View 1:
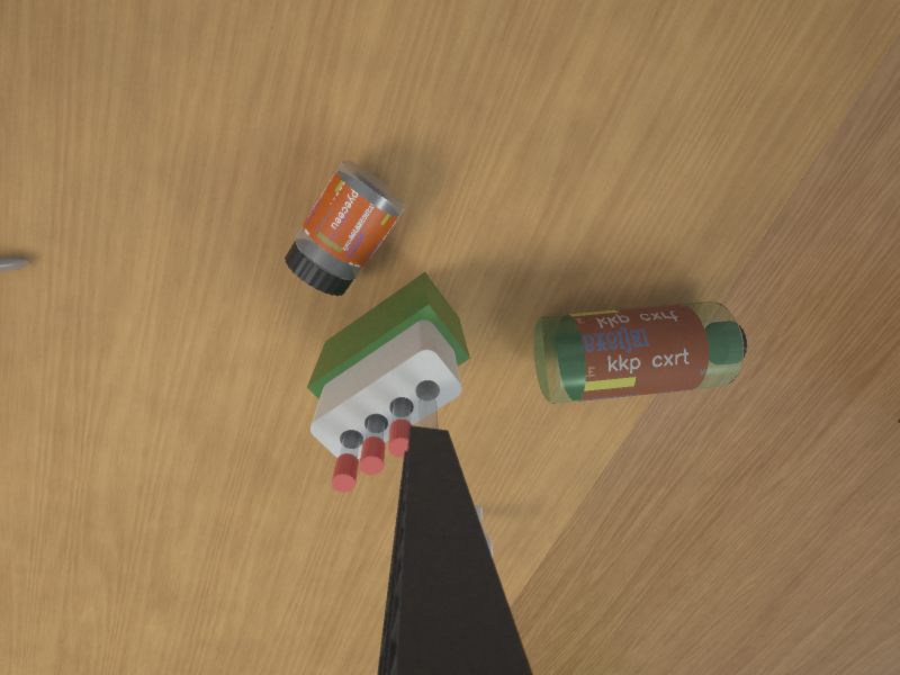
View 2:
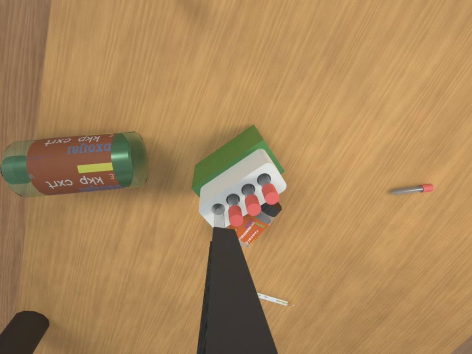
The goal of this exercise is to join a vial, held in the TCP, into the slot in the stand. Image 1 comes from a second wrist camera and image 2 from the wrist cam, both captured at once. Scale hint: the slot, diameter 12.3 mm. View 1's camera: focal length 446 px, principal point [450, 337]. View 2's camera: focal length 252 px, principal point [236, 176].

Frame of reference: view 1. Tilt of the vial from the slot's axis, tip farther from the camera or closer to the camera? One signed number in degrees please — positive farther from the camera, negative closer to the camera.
0

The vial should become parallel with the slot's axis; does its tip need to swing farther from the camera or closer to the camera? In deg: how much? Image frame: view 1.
0°

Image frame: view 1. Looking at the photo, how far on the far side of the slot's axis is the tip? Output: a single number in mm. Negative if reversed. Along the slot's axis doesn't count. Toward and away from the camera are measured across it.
1
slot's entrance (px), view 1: [427, 390]
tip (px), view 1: [426, 395]
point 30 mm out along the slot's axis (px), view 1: [430, 426]
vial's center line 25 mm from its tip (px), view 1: [428, 425]
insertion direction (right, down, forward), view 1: [-0.08, -0.42, 0.91]
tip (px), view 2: [218, 208]
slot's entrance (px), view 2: [218, 209]
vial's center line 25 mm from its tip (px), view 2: [219, 225]
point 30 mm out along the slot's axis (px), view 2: [219, 229]
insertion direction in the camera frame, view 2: [-0.09, -0.42, 0.90]
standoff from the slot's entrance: 2 mm
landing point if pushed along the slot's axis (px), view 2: [218, 207]
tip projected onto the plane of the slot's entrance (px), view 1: [426, 393]
